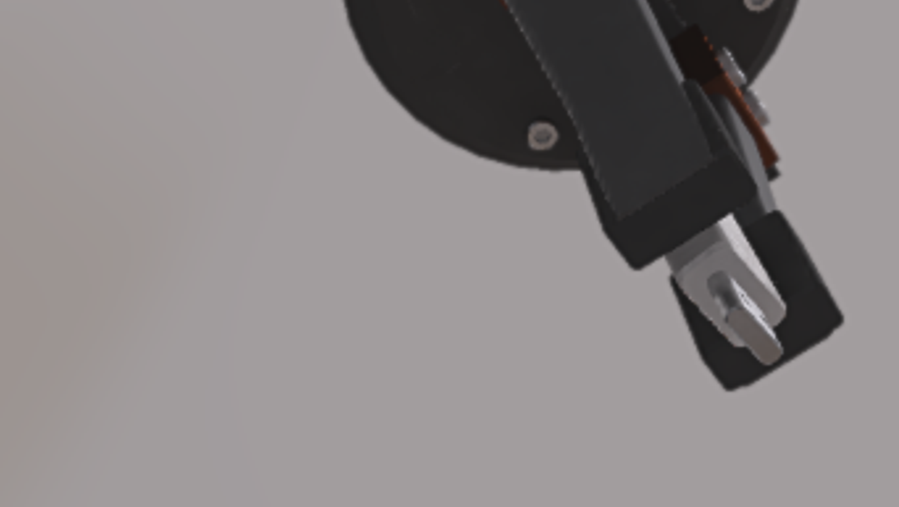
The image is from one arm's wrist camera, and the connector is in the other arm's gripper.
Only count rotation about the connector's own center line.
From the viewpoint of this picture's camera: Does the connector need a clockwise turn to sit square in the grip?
yes
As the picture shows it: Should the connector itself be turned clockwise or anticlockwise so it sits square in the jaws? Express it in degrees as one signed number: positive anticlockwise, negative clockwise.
-5
